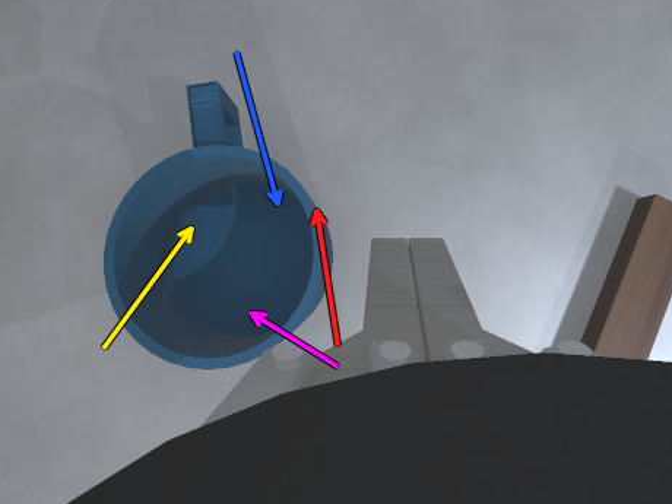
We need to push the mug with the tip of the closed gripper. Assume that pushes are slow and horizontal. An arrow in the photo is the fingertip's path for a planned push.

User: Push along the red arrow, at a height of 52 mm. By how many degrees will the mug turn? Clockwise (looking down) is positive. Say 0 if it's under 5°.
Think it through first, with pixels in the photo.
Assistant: The push goes from (337, 344) to (316, 211).
In the photo, it goes mostly up.
The center of mass is at (236, 240). Projected to the push's height, it's at (226, 238).
The push's line passes right of the center of mass.
Pushing up, right of the center of mass, turns it counterclockwise.
Answer: -33
